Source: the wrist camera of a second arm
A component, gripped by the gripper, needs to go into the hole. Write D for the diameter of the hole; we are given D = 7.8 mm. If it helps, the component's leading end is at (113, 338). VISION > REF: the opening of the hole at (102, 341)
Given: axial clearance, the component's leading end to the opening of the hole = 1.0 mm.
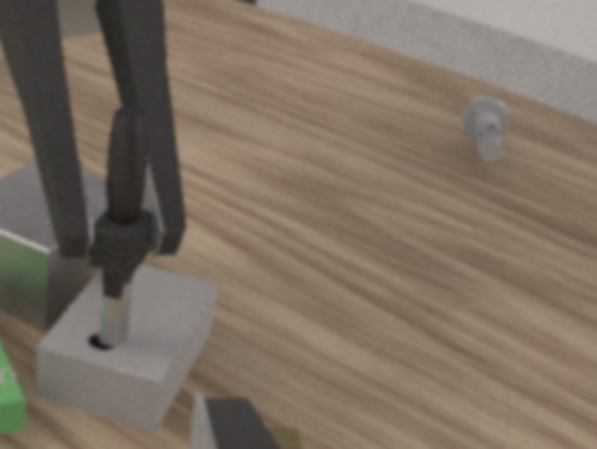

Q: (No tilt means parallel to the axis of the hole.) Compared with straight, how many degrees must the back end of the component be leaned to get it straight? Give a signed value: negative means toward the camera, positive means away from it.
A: -2°
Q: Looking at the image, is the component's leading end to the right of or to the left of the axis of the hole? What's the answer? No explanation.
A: right
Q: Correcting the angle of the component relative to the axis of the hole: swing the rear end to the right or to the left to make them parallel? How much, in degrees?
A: 1 degree right
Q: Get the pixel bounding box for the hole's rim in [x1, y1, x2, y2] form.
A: [87, 333, 117, 350]
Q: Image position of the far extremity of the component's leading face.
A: (114, 331)
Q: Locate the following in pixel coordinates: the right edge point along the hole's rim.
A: (117, 342)
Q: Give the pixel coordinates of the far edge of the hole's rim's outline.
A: (103, 333)
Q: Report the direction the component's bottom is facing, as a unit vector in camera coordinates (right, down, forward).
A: [-0.04, 0.89, 0.46]
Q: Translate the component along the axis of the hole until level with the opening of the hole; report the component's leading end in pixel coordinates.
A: (113, 341)
